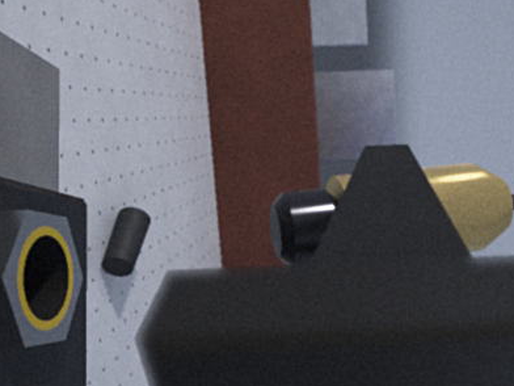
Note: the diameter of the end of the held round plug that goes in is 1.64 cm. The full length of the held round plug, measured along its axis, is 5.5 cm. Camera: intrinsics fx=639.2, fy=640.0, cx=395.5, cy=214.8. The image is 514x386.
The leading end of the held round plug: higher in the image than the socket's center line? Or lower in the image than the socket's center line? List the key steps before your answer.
Tip at (275, 231), socket at (47, 277)
Gap along the axis ≈ 43.4 mm
Pushed straight in, it lands at (73, 239)
Its miss has a component of 36.8 px up in the image
Scale that way ≈ 4.85 px/mm
Offset = 36.8 / 4.85 = 7.6 mm
Answer: higher

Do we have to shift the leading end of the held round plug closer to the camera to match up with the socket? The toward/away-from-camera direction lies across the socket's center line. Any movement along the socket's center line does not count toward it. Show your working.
Tip at (275, 231), socket at (47, 277)
Gap along the axis ≈ 43.4 mm
Pushed straight in, it lands at (73, 239)
Its miss has a component of 26.6 px farther from the camera
Scale that way ≈ 2.5 px/mm
Offset = 26.6 / 2.5 = 10.6 mm
Answer: yes

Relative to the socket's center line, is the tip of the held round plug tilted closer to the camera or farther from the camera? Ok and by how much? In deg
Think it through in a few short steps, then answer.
If it were straight, the held round plug would be seen about 80° from end-on
It's seen about 100° from end-on
Its tail end leans 100 - 80 = 20° farther from the camera, so its tip points closer to the camera
Answer: closer, 20°
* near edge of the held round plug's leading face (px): (279, 229)
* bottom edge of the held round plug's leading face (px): (278, 257)
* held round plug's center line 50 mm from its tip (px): (479, 206)
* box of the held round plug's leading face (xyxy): [269, 205, 281, 257]
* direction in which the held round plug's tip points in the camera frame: [-0.93, 0.11, -0.35]
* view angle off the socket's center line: 62°
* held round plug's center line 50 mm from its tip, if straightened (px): (506, 221)
